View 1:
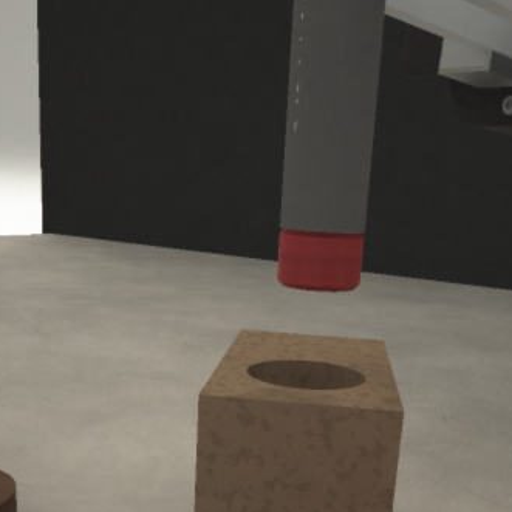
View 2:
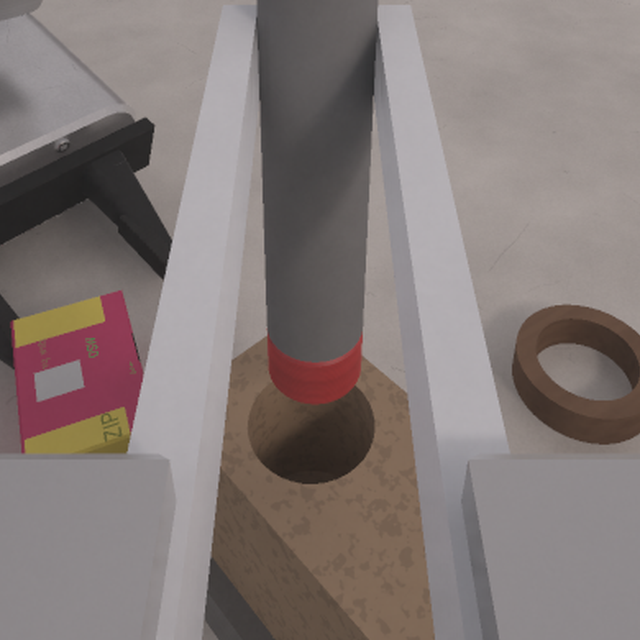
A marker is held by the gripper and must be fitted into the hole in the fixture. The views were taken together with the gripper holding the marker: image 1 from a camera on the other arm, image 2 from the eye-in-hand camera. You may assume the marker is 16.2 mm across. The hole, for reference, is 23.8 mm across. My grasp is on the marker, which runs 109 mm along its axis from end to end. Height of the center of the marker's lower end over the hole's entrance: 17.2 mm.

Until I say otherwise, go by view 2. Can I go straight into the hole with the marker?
Yes. It's lined up and straight, so push it straight in.
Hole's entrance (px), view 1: (306, 373)
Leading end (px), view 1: (317, 286)
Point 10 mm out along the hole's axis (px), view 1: (310, 324)
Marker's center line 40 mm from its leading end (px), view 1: (334, 64)
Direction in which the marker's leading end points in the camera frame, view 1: [-0.06, 0.96, 0.29]
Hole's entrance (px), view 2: (311, 422)
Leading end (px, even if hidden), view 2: (314, 367)
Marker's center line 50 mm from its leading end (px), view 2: (316, 128)
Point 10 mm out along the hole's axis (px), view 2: (311, 386)
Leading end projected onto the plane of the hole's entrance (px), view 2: (314, 432)
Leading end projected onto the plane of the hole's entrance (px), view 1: (310, 372)
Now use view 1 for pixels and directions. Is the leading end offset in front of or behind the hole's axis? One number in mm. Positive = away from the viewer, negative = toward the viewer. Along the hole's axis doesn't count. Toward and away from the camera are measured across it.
1.9
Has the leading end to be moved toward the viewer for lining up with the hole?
Yes
